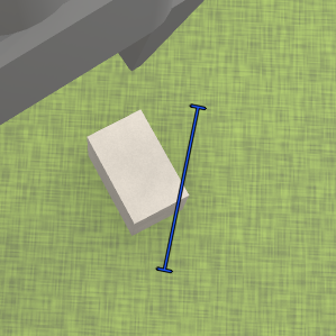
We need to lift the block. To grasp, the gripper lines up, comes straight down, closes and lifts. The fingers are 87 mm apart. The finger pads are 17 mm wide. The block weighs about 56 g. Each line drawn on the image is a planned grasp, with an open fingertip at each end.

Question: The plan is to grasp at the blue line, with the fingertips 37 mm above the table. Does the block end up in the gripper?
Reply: No
